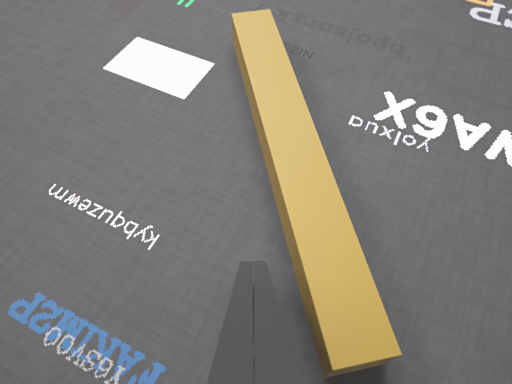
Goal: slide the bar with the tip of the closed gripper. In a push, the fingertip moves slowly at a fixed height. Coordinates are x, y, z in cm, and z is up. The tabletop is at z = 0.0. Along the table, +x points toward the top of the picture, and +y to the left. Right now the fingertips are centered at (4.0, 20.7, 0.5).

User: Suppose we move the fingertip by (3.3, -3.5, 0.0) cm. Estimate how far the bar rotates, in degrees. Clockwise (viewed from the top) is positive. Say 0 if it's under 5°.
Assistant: -20

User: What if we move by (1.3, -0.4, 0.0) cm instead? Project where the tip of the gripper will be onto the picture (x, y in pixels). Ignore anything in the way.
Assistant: (265, 237)

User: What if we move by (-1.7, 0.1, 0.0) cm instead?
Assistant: (250, 325)

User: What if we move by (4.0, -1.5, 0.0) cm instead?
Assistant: (290, 175)

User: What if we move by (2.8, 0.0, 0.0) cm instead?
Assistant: (253, 201)

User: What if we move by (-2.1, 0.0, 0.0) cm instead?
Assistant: (253, 335)
